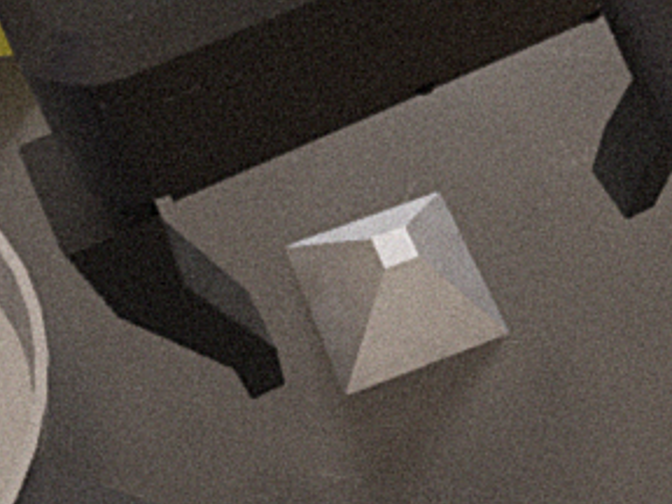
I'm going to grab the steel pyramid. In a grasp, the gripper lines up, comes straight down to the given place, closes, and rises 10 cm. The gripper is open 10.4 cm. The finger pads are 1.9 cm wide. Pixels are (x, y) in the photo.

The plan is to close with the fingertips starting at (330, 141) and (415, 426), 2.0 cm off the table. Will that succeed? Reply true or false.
false
